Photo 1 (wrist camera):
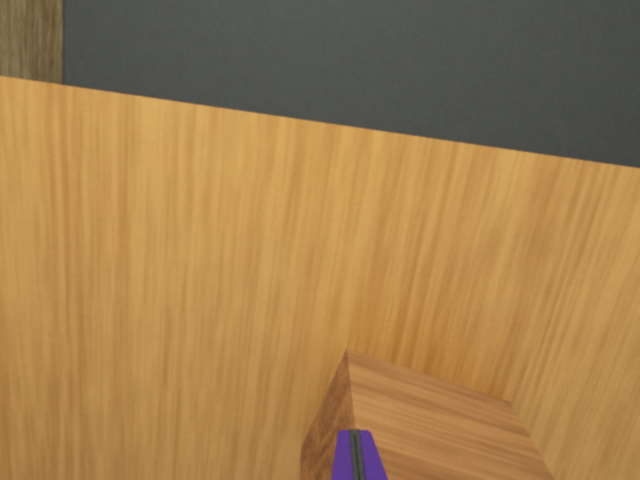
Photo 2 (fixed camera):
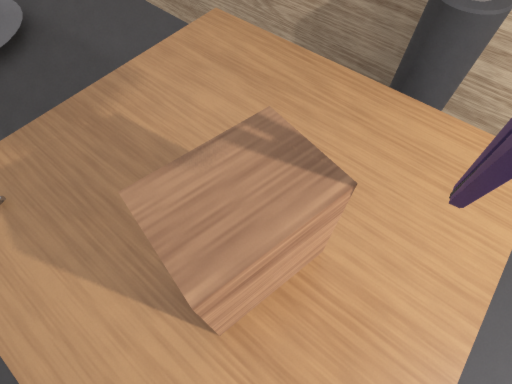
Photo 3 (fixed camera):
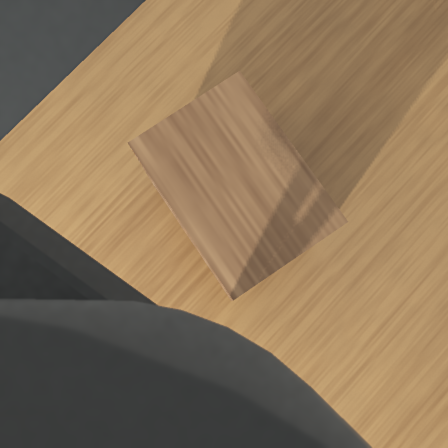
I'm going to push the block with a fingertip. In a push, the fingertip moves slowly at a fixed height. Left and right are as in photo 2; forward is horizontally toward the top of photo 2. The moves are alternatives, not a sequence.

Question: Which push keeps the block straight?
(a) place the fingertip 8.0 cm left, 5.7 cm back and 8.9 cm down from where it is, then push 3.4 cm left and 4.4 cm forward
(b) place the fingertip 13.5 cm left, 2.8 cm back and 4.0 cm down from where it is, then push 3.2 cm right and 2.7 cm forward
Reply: (b)

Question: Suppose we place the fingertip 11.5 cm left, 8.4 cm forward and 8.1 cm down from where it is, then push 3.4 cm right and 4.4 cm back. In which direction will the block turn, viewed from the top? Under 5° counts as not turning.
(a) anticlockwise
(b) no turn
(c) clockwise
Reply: c

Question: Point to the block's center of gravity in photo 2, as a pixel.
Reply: [243, 228]

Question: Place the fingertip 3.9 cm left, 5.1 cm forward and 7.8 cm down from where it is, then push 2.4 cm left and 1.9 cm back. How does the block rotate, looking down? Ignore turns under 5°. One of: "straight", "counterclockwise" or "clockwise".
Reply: straight
